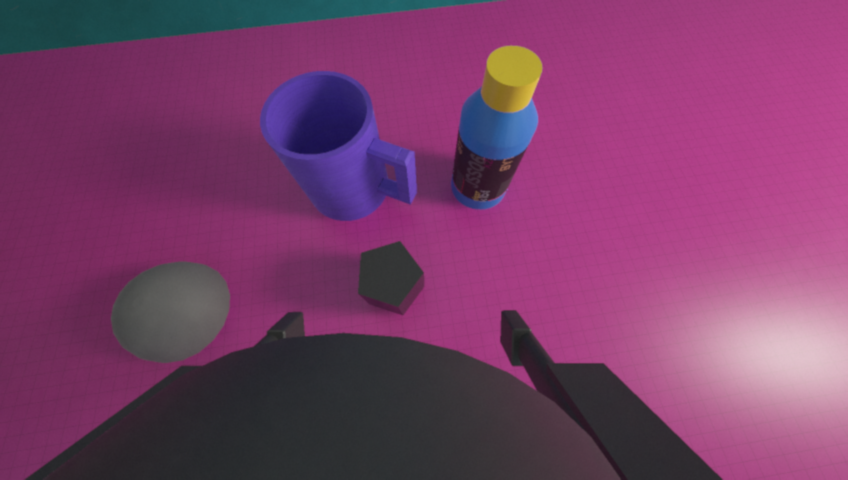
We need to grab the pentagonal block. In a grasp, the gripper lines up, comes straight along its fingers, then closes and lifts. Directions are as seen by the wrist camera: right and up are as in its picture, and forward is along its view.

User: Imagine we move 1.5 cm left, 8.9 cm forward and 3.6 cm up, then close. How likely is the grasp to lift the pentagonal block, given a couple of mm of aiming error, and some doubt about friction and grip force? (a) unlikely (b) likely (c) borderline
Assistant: c
